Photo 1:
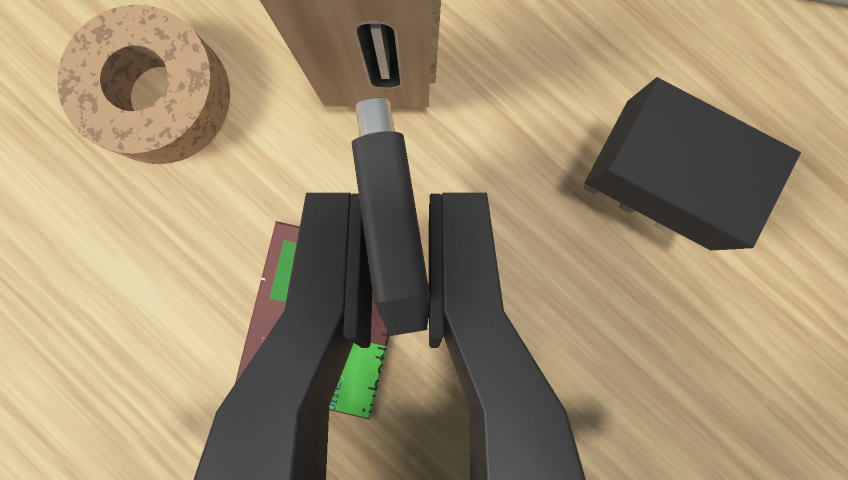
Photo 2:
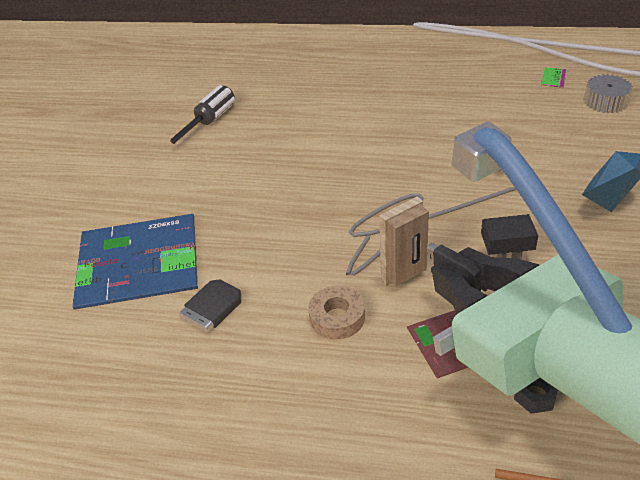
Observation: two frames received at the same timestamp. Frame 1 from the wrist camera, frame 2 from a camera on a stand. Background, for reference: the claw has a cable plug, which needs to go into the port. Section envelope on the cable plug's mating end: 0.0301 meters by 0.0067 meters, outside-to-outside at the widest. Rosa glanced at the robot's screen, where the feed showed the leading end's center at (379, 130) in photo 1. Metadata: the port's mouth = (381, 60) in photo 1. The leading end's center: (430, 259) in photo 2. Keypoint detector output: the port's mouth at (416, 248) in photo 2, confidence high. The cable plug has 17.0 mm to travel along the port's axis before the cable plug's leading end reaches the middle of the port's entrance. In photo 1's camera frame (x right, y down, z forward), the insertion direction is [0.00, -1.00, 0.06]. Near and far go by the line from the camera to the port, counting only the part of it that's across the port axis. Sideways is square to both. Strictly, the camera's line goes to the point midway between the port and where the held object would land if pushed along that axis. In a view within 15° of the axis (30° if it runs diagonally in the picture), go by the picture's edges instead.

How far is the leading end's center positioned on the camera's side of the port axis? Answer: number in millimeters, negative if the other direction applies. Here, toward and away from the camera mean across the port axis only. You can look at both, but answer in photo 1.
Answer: +3
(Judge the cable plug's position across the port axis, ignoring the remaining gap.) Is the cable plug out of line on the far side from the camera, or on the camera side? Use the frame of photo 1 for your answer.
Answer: On the camera side, 3 mm.
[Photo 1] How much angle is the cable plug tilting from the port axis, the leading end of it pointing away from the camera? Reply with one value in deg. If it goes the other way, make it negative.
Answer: +7
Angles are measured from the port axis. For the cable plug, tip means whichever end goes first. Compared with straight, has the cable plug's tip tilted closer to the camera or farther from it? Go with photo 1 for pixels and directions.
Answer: Farther from the camera.
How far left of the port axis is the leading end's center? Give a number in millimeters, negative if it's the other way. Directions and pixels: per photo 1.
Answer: 0
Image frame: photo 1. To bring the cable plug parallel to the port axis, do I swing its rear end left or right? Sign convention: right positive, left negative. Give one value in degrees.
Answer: -9
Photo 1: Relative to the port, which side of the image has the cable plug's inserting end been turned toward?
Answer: Left
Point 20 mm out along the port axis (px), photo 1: (380, 147)
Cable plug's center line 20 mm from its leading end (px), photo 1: (393, 219)
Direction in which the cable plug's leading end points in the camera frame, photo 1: [-0.16, -0.97, 0.17]
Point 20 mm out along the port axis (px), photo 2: (433, 264)
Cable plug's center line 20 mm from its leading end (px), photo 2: (451, 270)
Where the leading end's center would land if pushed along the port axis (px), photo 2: (416, 246)
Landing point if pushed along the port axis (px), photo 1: (379, 54)
